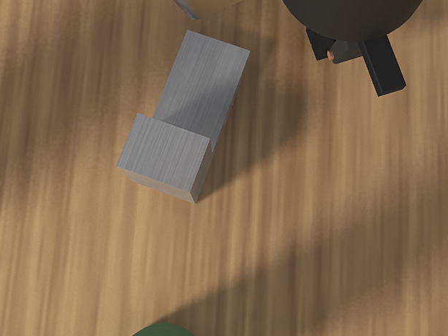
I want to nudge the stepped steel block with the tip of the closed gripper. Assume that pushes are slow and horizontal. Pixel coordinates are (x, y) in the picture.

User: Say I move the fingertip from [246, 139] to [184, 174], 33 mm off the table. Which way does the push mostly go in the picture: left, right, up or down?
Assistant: left

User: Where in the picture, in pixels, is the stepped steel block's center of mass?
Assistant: [180, 134]

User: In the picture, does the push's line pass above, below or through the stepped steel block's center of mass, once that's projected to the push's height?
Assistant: Below it

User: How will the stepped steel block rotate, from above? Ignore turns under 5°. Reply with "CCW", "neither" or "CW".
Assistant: CW
